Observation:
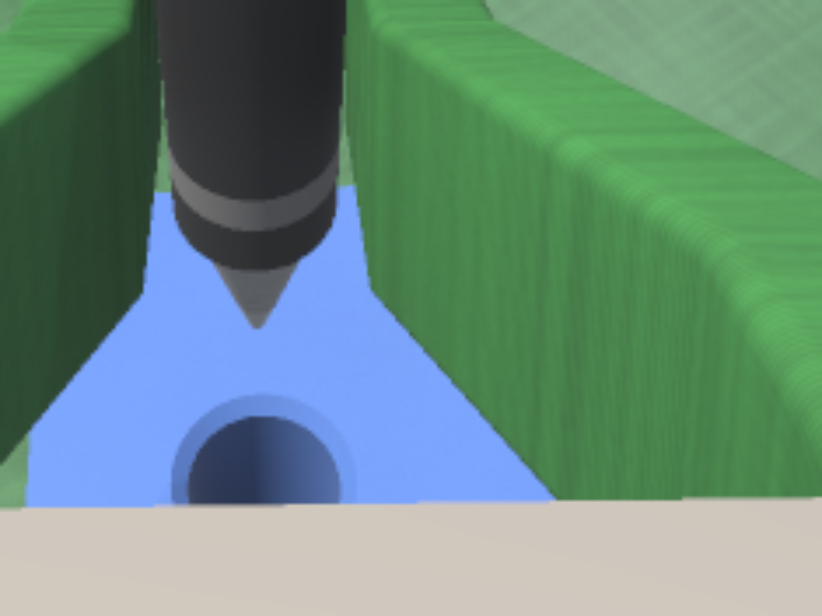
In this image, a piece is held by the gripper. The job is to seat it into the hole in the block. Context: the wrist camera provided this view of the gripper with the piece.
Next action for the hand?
Shift the piece 15 mm closer to the camera. Then guide it straight in.

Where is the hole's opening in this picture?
[263, 481]

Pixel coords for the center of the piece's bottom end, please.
[257, 322]

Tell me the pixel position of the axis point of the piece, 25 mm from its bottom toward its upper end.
[254, 200]

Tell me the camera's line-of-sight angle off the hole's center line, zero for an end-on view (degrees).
23.7

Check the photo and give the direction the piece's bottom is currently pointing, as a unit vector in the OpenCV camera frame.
[0.02, 0.67, 0.74]

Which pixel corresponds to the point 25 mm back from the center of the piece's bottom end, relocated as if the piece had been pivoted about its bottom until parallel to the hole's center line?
[254, 200]

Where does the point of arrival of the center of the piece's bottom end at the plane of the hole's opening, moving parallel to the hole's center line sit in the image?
[257, 359]

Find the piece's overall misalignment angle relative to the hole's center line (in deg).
0.0
